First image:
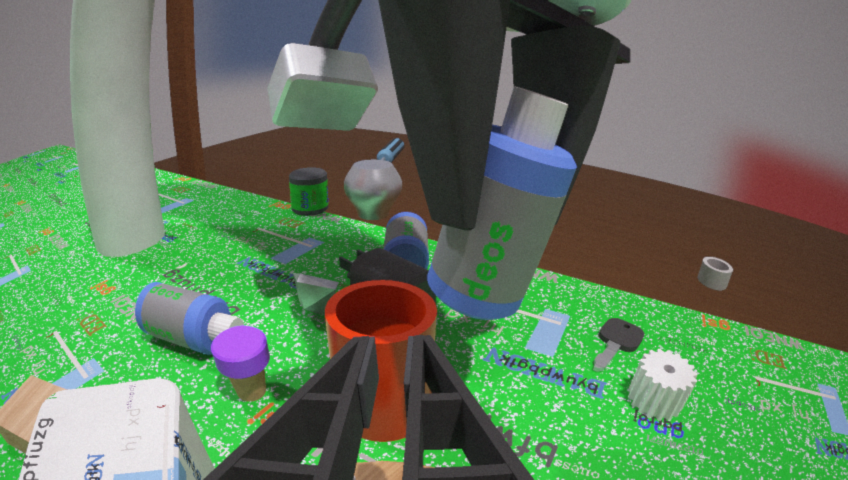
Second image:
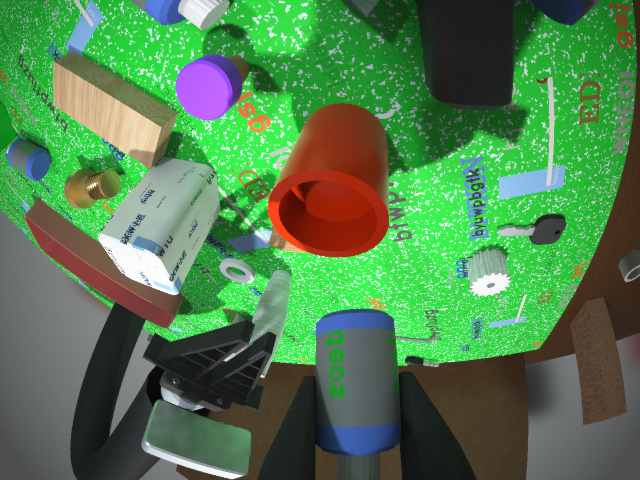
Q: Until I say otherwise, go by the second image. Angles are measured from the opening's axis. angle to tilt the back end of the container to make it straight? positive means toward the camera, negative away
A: +8°
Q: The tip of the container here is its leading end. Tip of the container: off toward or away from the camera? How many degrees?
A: Toward, 8°
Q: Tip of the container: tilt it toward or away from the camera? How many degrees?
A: Away, 8°
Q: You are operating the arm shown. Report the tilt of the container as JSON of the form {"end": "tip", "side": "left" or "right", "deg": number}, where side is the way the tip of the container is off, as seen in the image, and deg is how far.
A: {"end": "tip", "side": "left", "deg": 10}
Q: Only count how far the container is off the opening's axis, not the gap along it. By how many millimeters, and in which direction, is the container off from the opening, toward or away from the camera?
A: 30.4 mm away from the camera
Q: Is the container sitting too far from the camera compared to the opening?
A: Yes
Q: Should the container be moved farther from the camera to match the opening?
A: No
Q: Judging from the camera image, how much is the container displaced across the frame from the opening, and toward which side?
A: 14.5 mm toward the right
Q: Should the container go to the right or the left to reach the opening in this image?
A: The left
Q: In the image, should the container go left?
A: Yes
